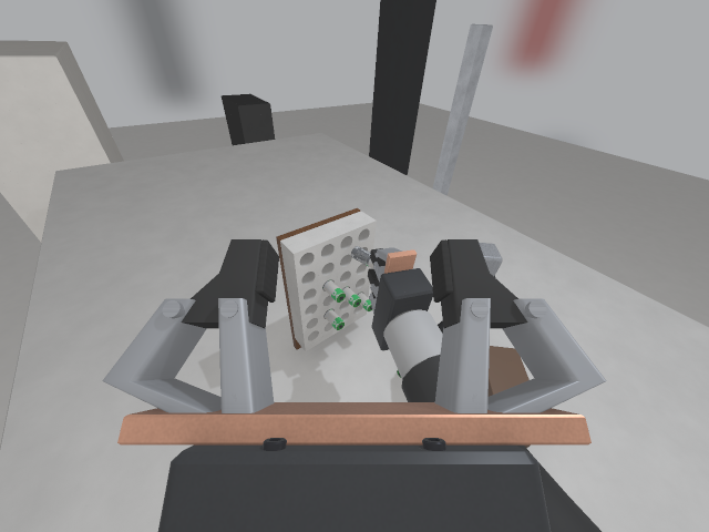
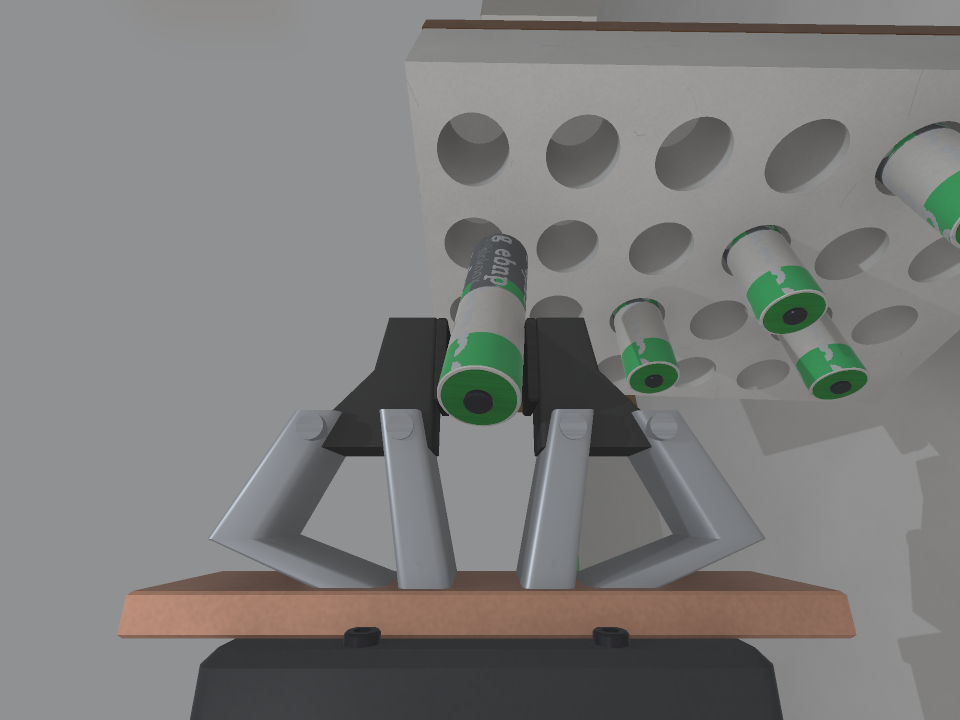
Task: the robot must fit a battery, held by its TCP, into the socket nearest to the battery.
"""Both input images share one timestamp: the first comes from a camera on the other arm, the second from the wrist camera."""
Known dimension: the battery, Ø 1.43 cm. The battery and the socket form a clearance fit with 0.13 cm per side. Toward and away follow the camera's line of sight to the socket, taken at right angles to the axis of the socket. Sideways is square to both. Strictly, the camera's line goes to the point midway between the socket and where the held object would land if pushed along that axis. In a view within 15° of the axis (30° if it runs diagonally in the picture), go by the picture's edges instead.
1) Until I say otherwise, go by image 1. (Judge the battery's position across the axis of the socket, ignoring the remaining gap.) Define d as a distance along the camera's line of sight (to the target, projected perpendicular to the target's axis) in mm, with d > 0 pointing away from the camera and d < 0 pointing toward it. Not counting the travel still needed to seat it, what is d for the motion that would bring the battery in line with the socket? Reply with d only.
-7.5

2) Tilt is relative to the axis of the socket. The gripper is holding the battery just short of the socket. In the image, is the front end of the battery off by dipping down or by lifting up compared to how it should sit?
down

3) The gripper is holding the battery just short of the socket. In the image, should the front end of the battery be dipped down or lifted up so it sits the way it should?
up

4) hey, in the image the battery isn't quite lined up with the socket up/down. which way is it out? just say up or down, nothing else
down

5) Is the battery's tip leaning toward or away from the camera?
It's leaning toward the camera.
